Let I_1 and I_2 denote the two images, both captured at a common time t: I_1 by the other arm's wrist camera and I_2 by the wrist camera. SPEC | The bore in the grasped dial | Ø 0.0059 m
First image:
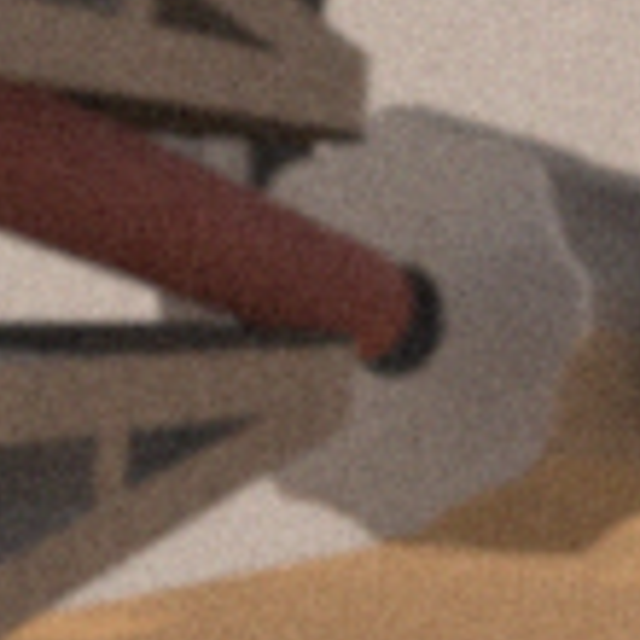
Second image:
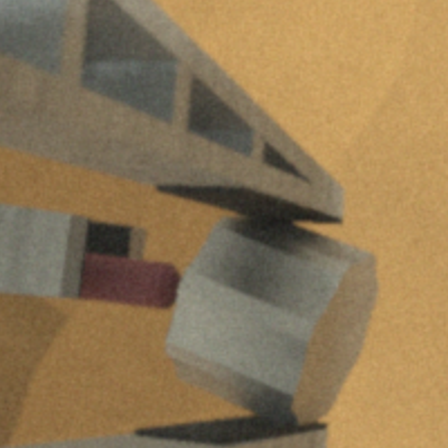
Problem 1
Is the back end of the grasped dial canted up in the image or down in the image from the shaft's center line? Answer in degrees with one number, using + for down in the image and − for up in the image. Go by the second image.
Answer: 14

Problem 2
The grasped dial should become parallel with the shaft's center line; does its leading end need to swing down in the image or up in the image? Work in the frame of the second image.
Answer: down

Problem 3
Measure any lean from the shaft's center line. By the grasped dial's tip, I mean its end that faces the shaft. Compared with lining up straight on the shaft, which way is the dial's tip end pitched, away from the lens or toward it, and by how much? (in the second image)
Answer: Away from the lens, 3°

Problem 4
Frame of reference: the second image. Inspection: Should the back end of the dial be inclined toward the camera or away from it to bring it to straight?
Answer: The back end should be inclined 3° away from the camera.
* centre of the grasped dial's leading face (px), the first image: (395, 320)
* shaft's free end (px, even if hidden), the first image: (361, 305)
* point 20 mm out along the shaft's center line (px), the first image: (479, 355)
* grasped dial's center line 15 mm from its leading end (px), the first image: (546, 348)
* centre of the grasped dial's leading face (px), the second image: (215, 292)
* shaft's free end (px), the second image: (175, 287)
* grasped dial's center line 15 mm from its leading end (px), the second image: (327, 339)
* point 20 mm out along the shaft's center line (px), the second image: (335, 306)
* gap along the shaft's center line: 5.2 mm
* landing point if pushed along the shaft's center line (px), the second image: (175, 287)
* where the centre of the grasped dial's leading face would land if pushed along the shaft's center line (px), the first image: (362, 305)

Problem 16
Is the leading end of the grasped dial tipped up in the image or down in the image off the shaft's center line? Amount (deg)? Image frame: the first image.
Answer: down, 7 degrees

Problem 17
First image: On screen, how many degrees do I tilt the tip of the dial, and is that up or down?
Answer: 7°, up
